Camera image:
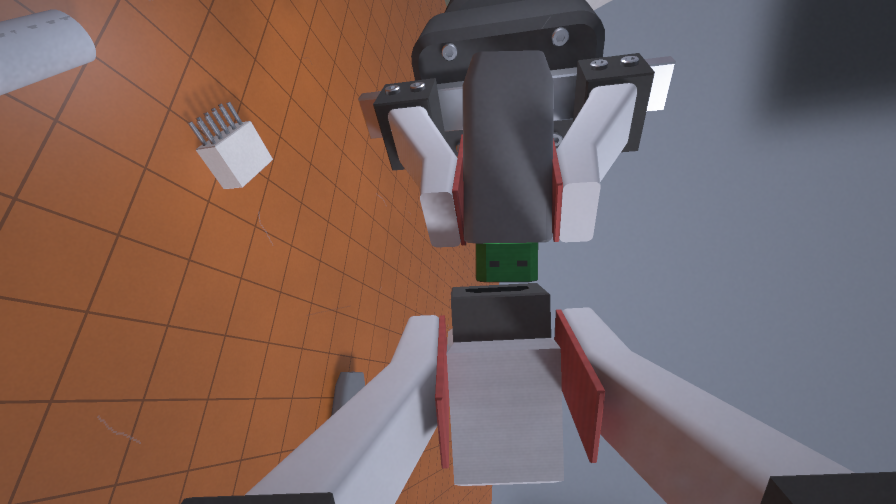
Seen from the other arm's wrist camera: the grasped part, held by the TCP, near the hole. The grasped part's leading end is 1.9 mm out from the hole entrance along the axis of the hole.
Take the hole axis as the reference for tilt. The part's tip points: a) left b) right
a

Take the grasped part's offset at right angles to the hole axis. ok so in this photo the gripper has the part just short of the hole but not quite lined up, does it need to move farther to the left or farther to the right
farther to the left

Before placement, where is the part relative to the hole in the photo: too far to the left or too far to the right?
It's too far to the right.
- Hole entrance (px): (497,289)
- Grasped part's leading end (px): (506,280)
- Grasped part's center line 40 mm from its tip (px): (507,100)
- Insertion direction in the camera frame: [0.06, 0.99, 0.10]
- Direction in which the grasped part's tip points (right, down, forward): [0.01, 0.99, 0.10]
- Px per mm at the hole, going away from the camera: 0.9
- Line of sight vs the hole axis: 78°
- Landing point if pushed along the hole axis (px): (507,289)
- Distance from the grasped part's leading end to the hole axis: 0.23 cm
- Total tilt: 2°
